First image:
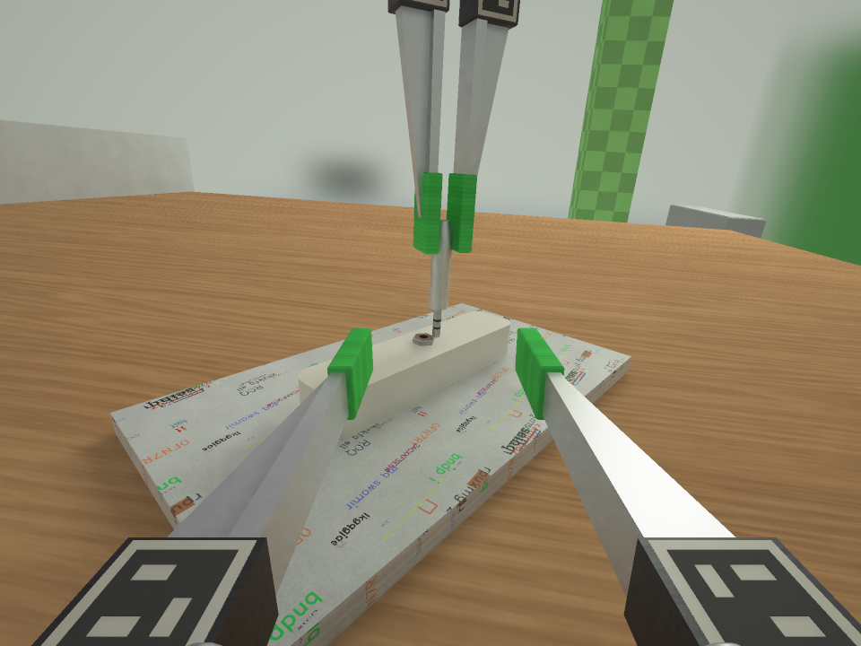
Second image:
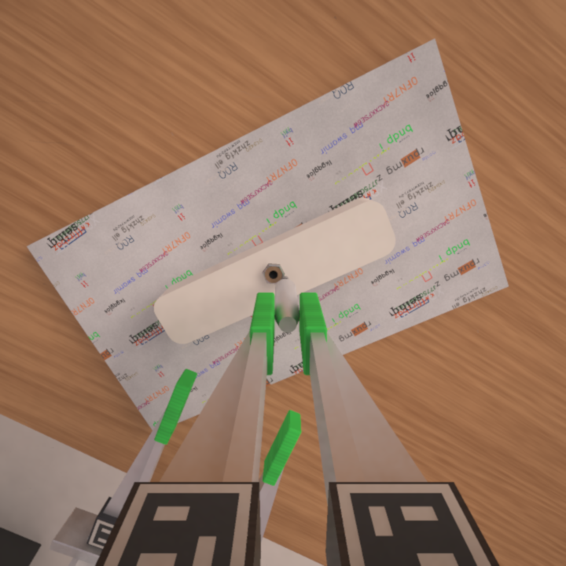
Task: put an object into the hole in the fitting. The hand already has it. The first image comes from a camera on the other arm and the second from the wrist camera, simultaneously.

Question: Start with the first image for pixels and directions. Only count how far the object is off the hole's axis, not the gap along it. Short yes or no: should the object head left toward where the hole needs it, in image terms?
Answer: Yes
